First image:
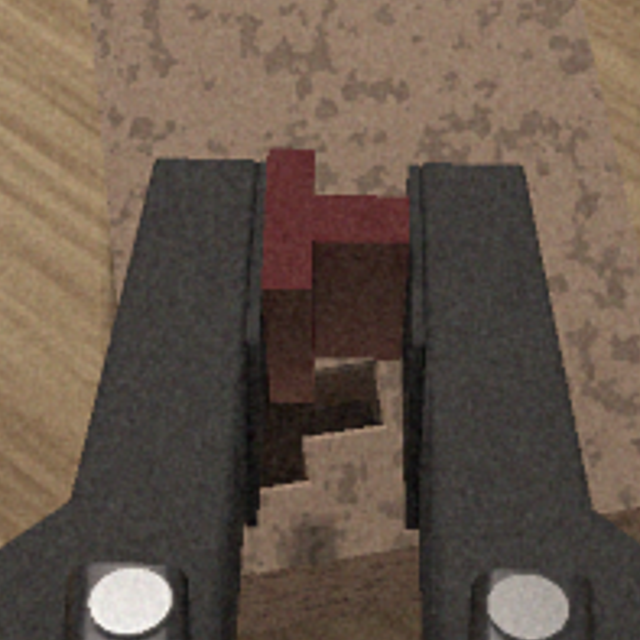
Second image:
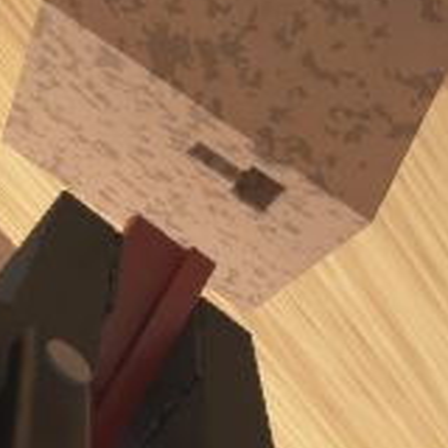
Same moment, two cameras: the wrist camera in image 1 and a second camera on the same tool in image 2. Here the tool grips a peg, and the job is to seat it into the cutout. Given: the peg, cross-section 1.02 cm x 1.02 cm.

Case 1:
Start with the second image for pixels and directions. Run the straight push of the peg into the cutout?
No. Tilt the peg's back end 3° to the near side, pivoting on its tip. Turn it 10° counterclockwise, as seen from its back end. Shift the peg 2.6 mm right and 2.2 mm to the near side. Then slide it straight in.
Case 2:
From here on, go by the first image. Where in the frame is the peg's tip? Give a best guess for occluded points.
[336, 338]
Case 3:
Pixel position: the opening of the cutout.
[310, 405]
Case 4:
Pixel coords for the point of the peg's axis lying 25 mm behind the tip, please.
[337, 222]
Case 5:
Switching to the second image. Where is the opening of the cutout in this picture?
[233, 174]
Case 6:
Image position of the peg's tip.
[169, 240]
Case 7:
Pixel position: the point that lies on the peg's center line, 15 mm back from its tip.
[99, 357]
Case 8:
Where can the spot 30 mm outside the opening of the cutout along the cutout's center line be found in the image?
[98, 406]
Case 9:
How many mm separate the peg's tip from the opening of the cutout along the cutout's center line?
10.3 mm
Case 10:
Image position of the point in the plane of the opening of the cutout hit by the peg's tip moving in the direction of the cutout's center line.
[212, 168]
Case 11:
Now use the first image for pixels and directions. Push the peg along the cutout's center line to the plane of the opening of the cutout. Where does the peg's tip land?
[335, 371]
